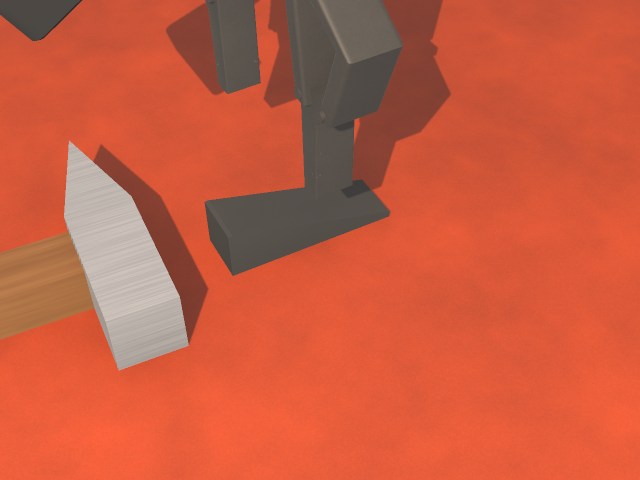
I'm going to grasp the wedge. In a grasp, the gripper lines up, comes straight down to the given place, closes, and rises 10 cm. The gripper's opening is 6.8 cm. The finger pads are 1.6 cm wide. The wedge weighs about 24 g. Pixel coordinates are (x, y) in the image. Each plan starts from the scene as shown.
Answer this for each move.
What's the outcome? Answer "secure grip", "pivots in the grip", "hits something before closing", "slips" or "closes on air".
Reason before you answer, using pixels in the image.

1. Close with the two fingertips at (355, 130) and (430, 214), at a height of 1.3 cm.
Way in: clear.
Between the pads: nothing. They close 4.0 cm to the side of it.
Answer: closes on air

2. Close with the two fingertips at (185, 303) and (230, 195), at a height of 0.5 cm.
Way in: a finger hits the hammer at (171, 279).
Answer: hits something before closing

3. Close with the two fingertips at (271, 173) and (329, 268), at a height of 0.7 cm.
Way in: clear.
The fingers overlap it by 0.9 cm from their tips.
Width at the pads: 2.6 cm
Once gripped, the pads press on it head-on.
Weight: about 24 g
Center of mass: (279, 222), 0.9 cm horizontally from the middle of where it's gripped
The pads can hold that.
Answer: secure grip

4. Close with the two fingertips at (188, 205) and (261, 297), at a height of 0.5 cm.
Way in: clear.
The fingers overlap it by 1.8 cm from their tips.
Width at the pads: 2.5 cm
Once gripped, the pads press on it head-on.
Weight: about 24 g
Center of mass: (279, 222), 2.7 cm horizontally from the middle of where it's gripped
The pads can hold that.
Answer: secure grip

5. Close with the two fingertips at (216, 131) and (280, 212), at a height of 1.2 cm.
Way in: a finger hits the wedge at (264, 211).
Answer: hits something before closing
